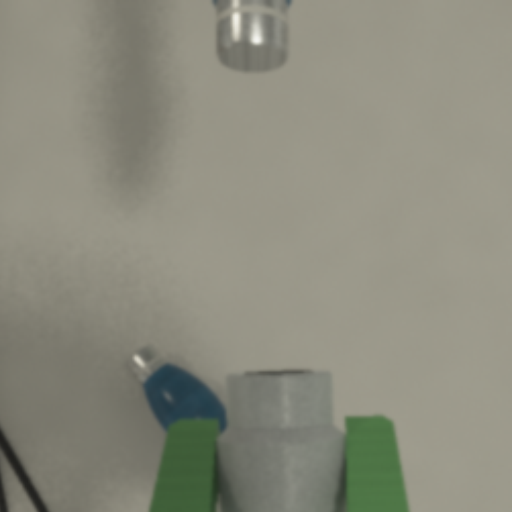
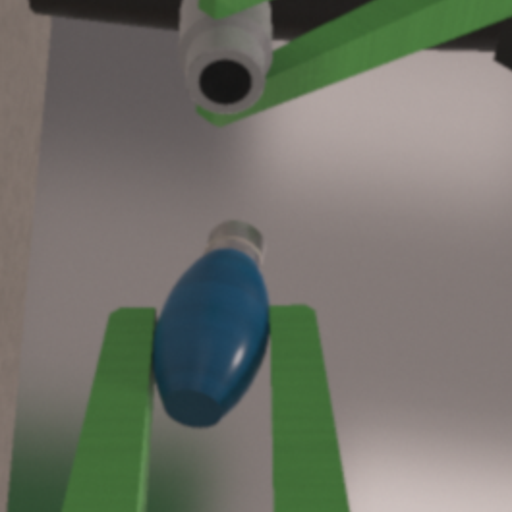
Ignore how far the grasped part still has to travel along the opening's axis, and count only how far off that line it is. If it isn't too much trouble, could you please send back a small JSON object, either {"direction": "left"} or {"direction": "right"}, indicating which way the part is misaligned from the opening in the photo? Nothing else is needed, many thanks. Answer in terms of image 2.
{"direction": "right"}
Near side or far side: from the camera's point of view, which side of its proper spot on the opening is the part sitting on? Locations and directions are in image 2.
Far side
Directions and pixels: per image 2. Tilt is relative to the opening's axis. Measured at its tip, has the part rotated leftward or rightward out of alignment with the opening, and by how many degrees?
Rightward, 11°
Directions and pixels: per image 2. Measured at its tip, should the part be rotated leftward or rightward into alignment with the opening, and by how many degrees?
Leftward, 11°
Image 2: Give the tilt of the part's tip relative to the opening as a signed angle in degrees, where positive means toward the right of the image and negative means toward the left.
+11°
